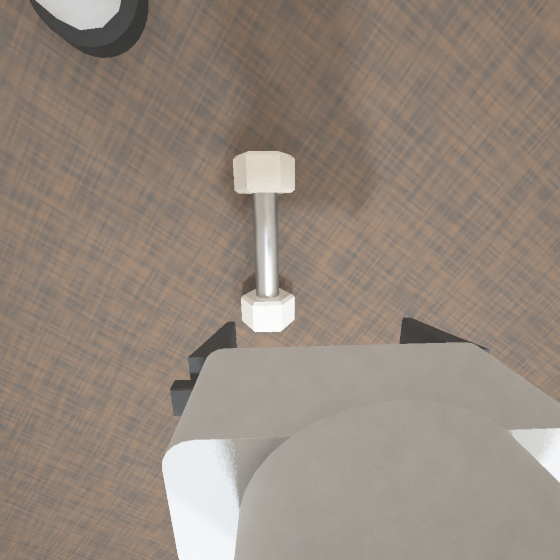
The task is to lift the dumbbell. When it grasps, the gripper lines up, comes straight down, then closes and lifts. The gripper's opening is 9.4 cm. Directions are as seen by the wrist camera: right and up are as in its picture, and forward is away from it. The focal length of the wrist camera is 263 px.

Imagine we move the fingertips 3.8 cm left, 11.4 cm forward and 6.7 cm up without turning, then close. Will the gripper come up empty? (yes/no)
no

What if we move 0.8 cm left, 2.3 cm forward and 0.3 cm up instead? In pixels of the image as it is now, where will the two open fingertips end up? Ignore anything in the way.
(230, 322) and (372, 318)

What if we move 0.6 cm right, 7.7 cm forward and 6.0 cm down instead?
(257, 386) and (366, 383)
